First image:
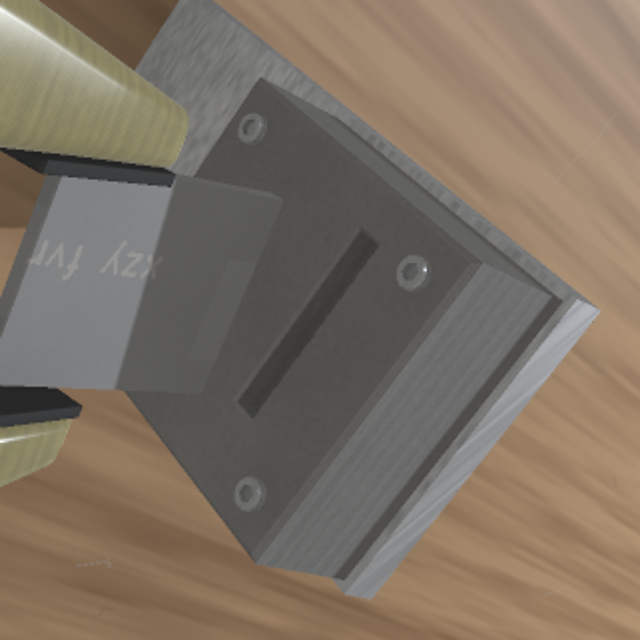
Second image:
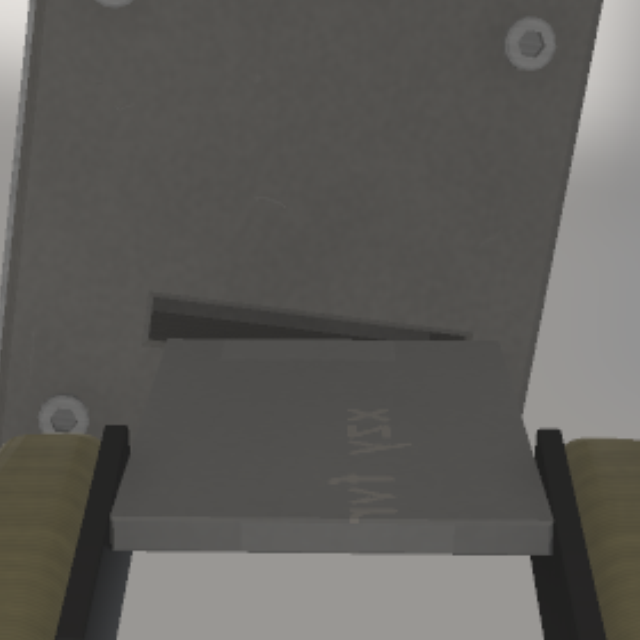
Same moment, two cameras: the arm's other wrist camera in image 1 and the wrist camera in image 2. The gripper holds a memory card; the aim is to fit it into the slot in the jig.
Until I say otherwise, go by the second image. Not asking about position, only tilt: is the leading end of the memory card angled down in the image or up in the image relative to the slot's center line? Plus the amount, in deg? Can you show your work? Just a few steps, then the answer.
Leading end at (332, 352)
30 mm back along its center line: (330, 522)
If it were straight, that would be at (407, 471)
The difference has a component of 51.2 px down in the image
At about 17.27 px/mm, that's 51.2 / 17.27 = 3.0 mm
Its back end leans asin(3.0 / 30) = 6° that way, so its leading end points up in the image
Final answer: Up, 6 deg

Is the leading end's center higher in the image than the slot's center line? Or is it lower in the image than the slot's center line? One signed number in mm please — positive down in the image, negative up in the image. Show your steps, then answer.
Leading end at (332, 352), slot at (309, 339)
Gap along the axis ≈ 10.9 mm
Pushed straight in, it lands at (313, 323)
Its miss has a component of 15.8 px up in the image
Scale that way ≈ 12.35 px/mm
Offset = 15.8 / 12.35 = 1.3 mm
Final answer: -1.3

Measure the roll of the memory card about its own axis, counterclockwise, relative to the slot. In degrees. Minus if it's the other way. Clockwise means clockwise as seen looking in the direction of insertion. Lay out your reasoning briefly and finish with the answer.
Across its leading end, its midline runs from (168, 351) to (497, 353)
Matched to the slot, that would run from (169, 327) to (494, 377)
So it's rolled about 9° counterclockwise
Final answer: 9

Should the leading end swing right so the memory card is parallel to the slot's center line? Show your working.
Leading end at (332, 352)
30 mm back along its center line: (330, 522)
If it were straight, that would be at (407, 471)
The difference has a component of 74.8 px left
At about 17.94 px/mm, that's 74.8 / 17.94 = 4.2 mm
Its back end leans asin(4.2 / 30) = 8° that way, so its leading end points right
Final answer: No
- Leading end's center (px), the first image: (236, 294)
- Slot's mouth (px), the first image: (303, 325)
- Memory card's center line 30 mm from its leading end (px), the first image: (33, 270)
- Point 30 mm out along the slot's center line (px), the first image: (119, 257)
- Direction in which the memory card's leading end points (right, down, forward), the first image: [0.71, 0.08, 0.70]
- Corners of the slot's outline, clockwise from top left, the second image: (153, 297), (466, 337), (459, 378), (148, 340)
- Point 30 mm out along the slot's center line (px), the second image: (369, 440)
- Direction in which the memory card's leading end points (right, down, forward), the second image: [0.03, -0.38, 0.92]
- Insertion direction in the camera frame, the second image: [-0.11, -0.29, 0.95]
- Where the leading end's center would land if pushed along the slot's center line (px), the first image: (297, 317)

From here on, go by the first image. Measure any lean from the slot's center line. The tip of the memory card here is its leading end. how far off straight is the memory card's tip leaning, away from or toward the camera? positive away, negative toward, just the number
+4°
